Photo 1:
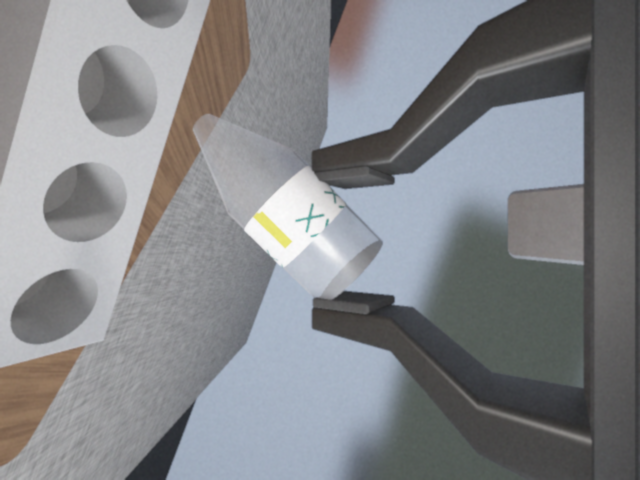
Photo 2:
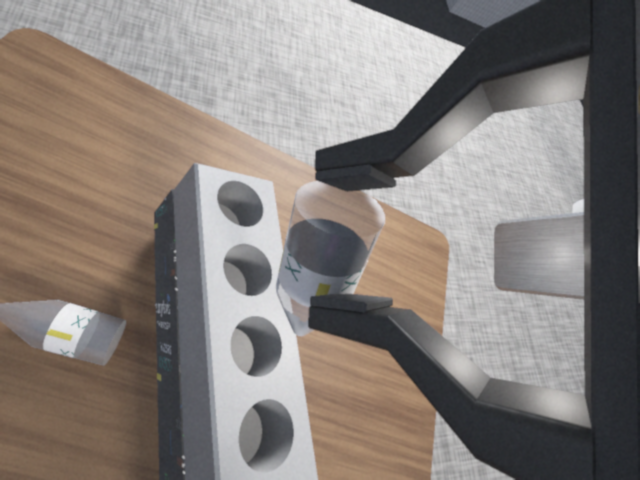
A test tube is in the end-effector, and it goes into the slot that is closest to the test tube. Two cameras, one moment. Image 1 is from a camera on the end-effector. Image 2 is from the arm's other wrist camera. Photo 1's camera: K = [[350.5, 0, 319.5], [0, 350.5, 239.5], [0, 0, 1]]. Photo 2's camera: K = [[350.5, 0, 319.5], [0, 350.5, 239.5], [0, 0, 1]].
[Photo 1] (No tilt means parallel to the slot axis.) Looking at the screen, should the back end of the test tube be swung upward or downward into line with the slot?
upward

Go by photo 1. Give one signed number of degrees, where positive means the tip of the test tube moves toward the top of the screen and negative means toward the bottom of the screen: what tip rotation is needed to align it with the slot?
-27

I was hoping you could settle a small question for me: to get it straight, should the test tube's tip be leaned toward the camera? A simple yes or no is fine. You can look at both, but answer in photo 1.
No

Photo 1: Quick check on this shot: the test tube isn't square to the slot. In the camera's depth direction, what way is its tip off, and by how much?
Toward the camera, 17°

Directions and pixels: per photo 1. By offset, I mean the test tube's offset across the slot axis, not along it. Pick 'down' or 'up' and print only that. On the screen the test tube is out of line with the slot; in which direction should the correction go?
up

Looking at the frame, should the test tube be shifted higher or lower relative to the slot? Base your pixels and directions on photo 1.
Higher
